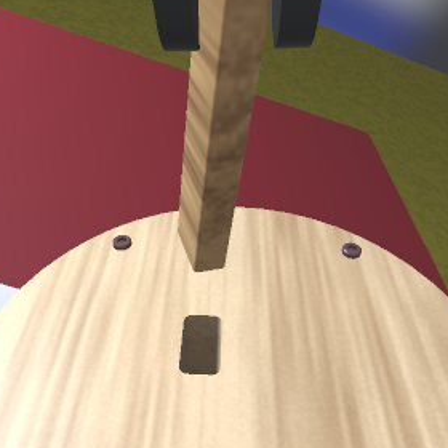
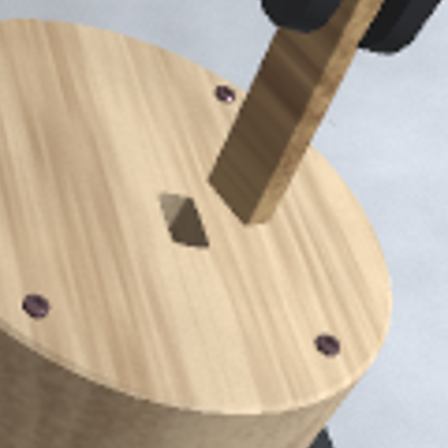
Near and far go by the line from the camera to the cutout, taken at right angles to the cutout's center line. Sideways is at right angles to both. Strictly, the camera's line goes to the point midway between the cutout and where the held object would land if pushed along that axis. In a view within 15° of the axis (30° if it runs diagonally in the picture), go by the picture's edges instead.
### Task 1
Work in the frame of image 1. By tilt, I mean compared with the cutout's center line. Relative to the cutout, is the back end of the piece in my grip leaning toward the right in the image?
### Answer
Yes
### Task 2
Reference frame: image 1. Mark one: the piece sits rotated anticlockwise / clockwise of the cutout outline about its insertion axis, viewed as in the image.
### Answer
anticlockwise
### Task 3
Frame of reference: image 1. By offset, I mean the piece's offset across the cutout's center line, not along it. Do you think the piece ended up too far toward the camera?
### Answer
No
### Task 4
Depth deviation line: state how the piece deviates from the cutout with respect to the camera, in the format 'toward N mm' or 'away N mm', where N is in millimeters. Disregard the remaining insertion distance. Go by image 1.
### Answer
away 11 mm
